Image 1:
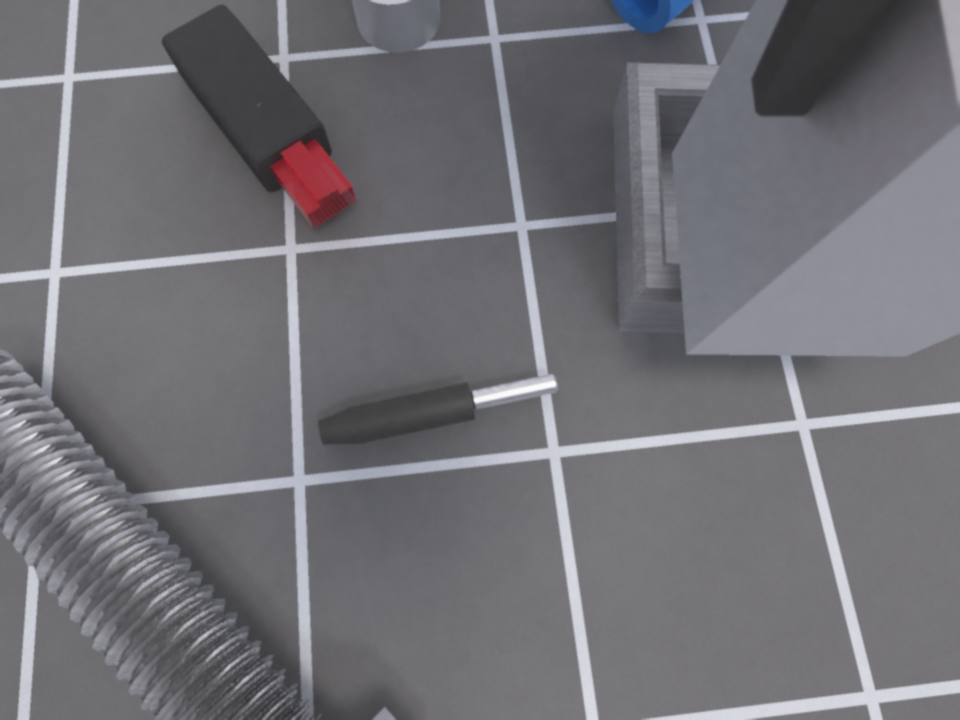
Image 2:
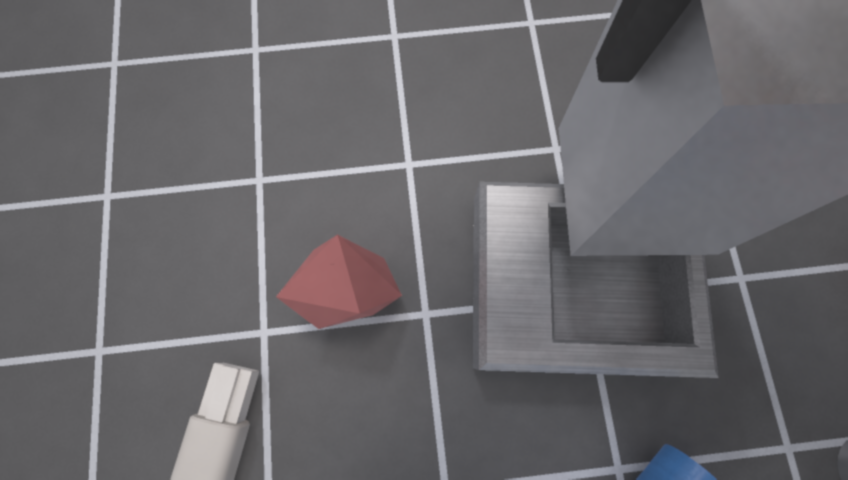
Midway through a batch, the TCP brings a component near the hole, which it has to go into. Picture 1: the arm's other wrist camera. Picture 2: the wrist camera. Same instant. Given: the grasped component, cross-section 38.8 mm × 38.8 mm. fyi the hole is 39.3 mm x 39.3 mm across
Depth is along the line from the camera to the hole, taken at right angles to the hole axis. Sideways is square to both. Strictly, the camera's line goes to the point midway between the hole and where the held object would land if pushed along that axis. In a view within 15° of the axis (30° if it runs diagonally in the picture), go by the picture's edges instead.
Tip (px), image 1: (785, 251)
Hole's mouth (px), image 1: (760, 175)
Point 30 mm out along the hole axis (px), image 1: (826, 75)
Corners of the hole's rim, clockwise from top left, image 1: (659, 92), (845, 97), (869, 266), (667, 260)
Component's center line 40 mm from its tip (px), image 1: (922, 127)
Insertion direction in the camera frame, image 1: [0.00, 0.30, 0.95]
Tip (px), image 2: (634, 188)
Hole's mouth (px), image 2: (621, 272)
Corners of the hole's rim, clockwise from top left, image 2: (551, 205), (682, 209), (696, 343), (555, 339)
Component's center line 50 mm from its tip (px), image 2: (746, 75)
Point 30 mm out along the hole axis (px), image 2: (675, 249)
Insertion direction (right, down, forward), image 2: [0.00, 0.24, 0.97]
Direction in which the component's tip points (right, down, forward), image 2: [0.04, 0.29, 0.96]
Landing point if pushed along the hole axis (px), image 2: (619, 200)
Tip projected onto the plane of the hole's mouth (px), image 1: (764, 275)
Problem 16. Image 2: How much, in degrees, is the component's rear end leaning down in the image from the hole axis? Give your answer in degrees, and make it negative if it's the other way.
-4
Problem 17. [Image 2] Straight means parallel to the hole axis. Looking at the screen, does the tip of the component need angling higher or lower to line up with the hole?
Higher
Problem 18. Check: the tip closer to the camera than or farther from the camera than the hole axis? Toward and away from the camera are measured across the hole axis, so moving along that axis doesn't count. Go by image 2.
Farther
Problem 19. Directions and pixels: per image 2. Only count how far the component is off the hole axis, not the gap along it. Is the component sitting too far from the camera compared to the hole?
Yes
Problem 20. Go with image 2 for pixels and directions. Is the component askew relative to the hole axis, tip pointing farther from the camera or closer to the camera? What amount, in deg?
0°
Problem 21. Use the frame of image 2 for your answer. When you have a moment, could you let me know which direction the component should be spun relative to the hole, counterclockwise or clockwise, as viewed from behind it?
Clockwise
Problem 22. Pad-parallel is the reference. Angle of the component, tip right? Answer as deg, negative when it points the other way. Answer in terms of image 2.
+2
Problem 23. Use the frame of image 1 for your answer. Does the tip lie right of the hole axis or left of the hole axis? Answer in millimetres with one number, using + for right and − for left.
+12
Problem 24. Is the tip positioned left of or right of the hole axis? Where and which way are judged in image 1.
Right
